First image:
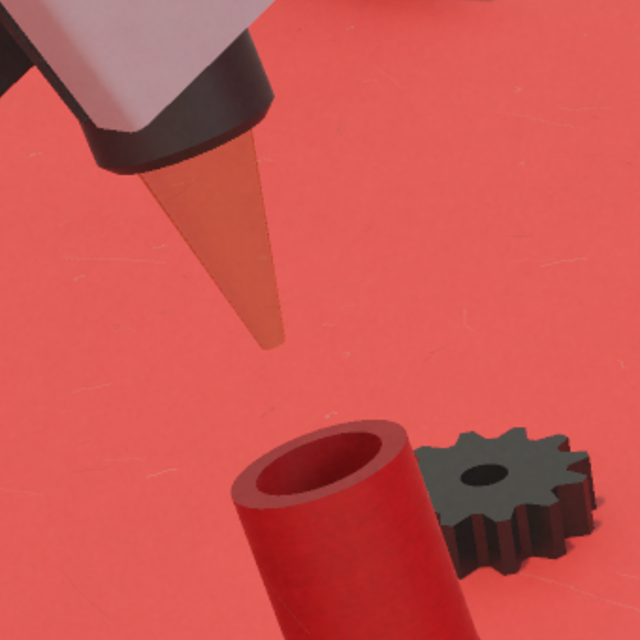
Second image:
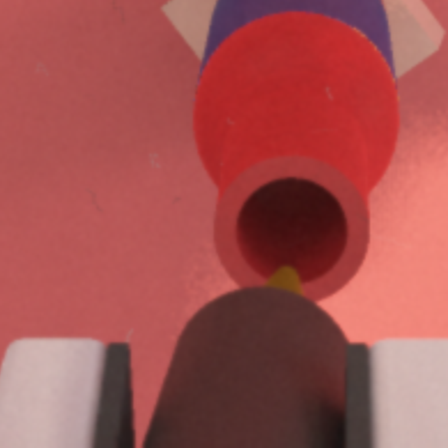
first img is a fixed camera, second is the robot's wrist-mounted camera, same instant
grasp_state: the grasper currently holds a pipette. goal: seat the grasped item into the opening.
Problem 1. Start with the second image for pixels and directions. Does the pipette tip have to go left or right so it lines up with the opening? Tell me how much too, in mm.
Right, 0.3 mm

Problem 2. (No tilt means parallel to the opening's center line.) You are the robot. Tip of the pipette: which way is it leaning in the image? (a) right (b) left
a

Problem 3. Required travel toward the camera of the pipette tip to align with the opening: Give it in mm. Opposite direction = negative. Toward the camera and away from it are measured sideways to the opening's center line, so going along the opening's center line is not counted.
0.0

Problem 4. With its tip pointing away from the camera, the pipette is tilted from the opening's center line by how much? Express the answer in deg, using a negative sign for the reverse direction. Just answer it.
-1
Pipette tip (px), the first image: [273, 344]
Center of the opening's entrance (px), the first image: [318, 463]
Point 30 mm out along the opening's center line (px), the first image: [192, 114]
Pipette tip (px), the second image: [286, 277]
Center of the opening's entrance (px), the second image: [291, 231]
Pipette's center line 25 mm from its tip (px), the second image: [254, 417]
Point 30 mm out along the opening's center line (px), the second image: [285, 381]
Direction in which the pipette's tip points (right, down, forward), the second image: [0.08, -0.14, 0.99]
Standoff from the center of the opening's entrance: 10.4 mm
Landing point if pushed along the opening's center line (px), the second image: [288, 231]
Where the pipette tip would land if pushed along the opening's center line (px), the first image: [316, 462]
